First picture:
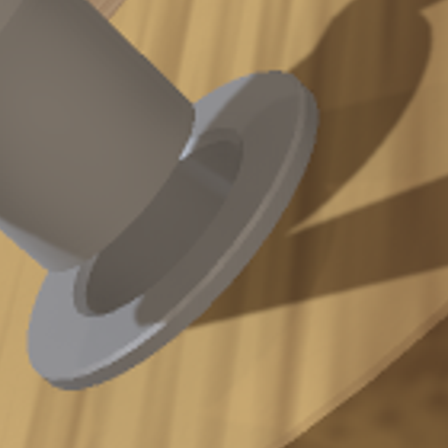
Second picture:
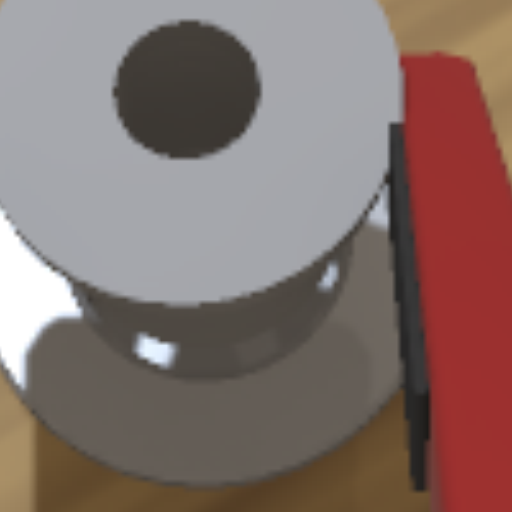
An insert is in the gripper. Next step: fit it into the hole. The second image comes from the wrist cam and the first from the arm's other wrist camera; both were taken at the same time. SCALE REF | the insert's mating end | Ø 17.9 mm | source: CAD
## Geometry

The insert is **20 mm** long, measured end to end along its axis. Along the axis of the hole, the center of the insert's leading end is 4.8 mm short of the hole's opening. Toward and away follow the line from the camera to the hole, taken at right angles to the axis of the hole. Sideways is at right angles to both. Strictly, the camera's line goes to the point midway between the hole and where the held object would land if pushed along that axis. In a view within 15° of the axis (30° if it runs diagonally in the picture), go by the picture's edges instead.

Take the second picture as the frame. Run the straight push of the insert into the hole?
Yes. It's lined up and straight, so slide it straight in.
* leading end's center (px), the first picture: x=115, y=185
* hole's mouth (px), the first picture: x=154, y=222
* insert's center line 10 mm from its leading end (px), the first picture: x=28, y=105
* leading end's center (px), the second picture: x=204, y=208
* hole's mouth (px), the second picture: x=207, y=231
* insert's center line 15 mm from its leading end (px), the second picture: x=191, y=123
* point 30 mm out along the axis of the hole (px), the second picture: x=182, y=53
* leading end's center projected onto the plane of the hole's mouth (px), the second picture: x=207, y=232
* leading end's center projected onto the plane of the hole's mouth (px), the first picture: x=155, y=221
